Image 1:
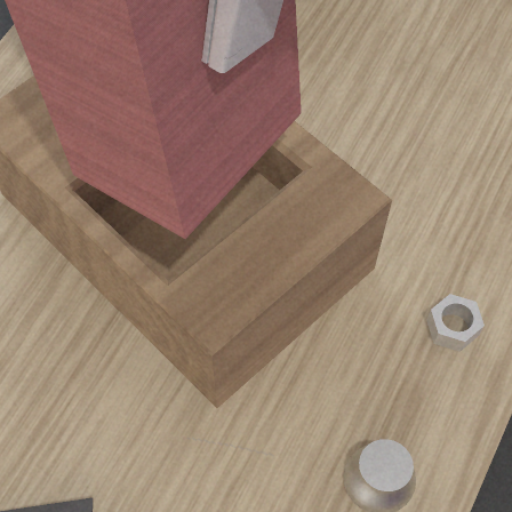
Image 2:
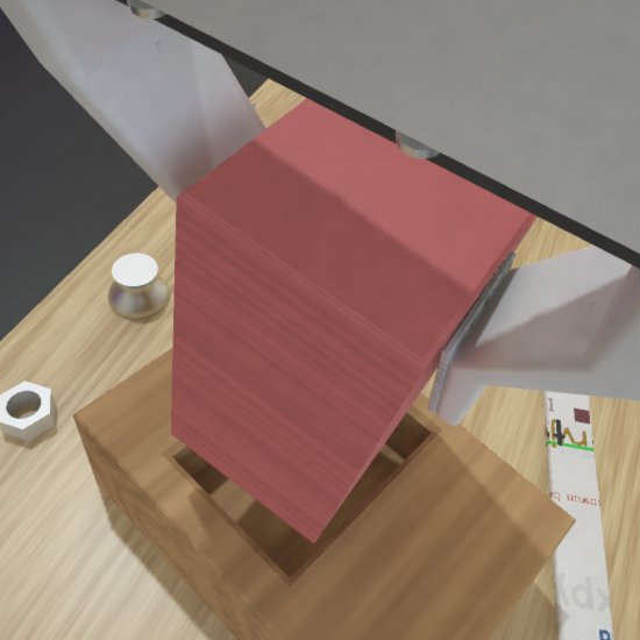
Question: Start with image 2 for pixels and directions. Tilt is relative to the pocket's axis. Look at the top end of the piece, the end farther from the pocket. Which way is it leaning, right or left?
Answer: Right

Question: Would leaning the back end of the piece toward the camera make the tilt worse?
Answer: Yes

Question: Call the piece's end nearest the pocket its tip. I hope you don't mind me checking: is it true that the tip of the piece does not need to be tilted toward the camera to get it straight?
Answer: No

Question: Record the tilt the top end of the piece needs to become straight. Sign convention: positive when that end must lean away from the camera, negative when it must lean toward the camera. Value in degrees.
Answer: 5°

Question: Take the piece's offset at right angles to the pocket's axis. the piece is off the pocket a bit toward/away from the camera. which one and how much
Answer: away, 1 mm

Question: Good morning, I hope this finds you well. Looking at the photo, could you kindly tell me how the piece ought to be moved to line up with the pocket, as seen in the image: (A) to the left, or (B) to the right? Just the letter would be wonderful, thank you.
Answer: B

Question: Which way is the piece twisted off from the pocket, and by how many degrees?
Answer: Counterclockwise, 9°
